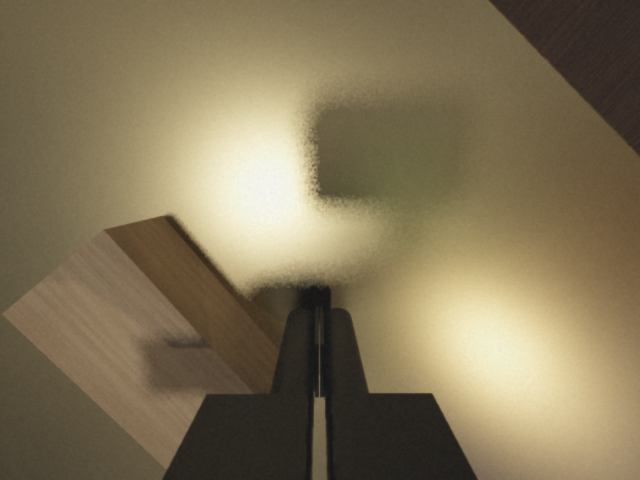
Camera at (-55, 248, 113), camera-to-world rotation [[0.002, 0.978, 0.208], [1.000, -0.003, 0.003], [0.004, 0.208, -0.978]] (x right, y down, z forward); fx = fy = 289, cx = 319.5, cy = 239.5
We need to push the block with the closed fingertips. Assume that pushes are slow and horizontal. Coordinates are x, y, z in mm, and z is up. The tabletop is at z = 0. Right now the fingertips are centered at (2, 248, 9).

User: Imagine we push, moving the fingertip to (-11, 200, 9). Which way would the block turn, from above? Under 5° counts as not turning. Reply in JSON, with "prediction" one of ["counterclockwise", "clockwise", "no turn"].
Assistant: {"prediction": "counterclockwise"}

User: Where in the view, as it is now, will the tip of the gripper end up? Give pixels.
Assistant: (195, 297)

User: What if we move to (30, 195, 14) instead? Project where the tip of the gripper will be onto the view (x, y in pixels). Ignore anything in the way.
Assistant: (185, 399)

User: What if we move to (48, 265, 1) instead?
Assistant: (357, 410)
